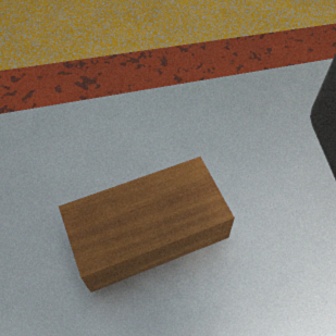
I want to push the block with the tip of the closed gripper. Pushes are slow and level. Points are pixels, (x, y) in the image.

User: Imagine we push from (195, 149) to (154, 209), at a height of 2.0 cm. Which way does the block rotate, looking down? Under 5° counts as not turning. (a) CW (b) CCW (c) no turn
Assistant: a
